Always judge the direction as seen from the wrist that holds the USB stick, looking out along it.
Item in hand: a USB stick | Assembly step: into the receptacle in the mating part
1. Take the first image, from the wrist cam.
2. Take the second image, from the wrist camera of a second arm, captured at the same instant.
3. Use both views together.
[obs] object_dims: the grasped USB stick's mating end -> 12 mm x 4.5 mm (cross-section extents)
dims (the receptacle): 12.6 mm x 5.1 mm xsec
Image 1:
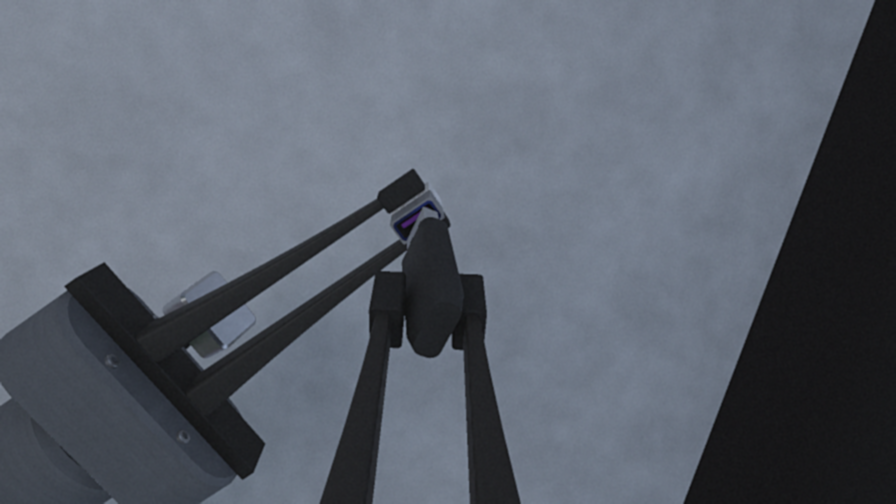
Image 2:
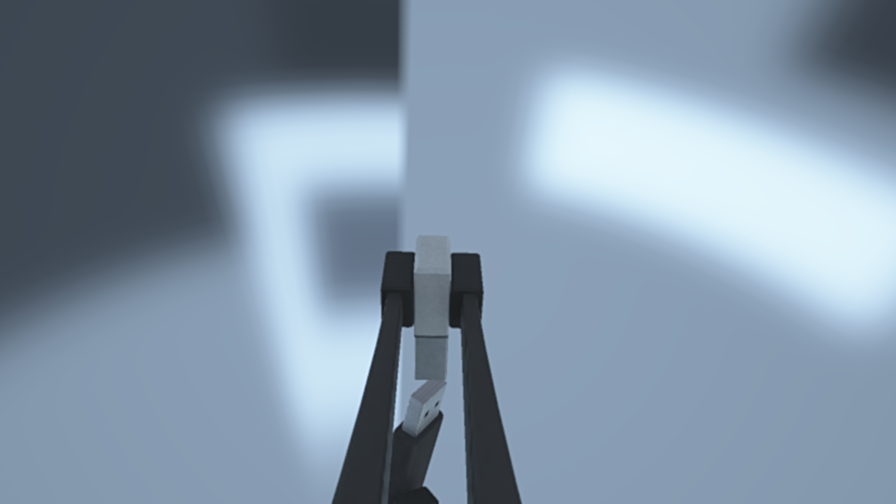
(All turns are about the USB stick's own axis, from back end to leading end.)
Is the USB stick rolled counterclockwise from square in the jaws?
No
